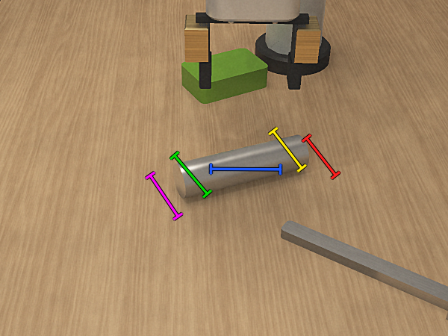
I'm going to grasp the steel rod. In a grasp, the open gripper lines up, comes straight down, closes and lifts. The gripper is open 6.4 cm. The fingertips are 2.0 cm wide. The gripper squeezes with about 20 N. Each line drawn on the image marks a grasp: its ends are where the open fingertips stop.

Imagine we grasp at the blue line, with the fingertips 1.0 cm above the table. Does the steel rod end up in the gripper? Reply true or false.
false
